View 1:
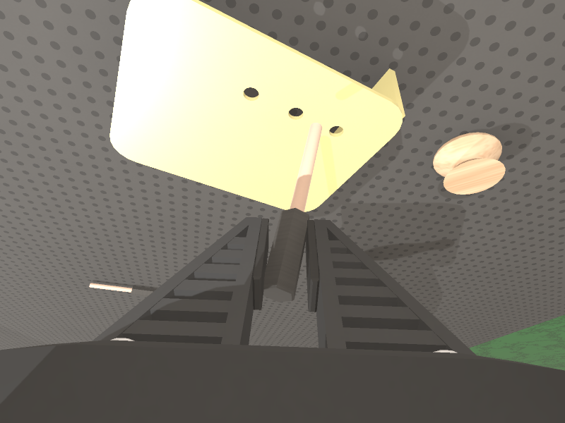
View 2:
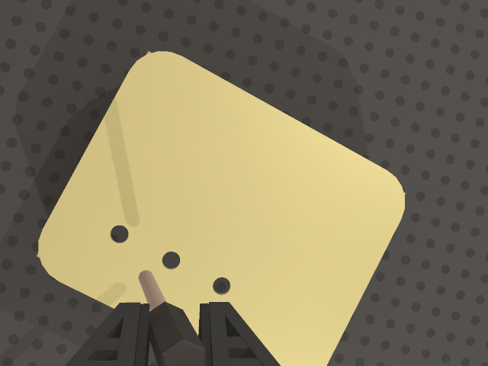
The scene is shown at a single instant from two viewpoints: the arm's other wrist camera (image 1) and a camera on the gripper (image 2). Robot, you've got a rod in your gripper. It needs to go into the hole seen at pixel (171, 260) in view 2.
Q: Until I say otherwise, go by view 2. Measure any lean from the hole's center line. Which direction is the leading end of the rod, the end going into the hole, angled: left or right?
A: left
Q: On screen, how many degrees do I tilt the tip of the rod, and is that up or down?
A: 3°, down
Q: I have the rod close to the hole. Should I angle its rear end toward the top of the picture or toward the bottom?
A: Top
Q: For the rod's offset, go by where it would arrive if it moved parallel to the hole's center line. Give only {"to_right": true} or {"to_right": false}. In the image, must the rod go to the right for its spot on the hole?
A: {"to_right": true}
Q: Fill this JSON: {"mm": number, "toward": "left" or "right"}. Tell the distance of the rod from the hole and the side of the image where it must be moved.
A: {"mm": 7.5, "toward": "right"}
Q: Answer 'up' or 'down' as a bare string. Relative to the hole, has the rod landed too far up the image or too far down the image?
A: down
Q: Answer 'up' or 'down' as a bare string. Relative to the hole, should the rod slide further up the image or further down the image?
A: up
